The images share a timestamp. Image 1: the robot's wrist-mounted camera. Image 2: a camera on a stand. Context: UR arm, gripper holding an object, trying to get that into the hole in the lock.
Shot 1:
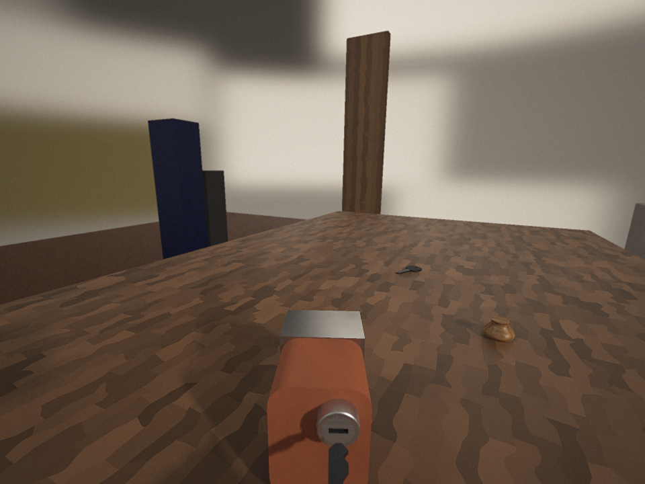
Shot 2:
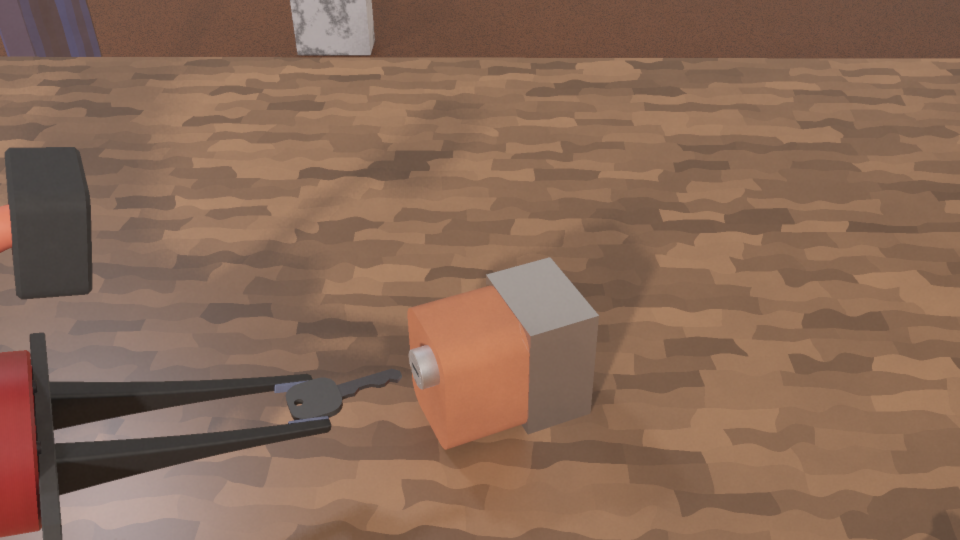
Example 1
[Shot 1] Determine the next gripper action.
It's lined up and straight, so slide it straight in.
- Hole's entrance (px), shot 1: (338, 430)
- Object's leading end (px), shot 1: (338, 444)
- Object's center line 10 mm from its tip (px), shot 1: (338, 468)
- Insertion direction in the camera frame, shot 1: [0.03, -0.23, 0.97]
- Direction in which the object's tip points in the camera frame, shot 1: [0.03, -0.23, 0.97]
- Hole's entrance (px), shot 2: (415, 369)
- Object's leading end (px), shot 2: (400, 374)
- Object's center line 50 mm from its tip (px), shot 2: (290, 407)
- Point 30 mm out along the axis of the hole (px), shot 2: (350, 389)
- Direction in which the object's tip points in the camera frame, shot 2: [0.92, -0.25, 0.31]
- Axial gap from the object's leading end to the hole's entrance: 6.8 mm
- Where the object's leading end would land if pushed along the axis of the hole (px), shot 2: (415, 369)
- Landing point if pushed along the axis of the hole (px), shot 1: (337, 430)
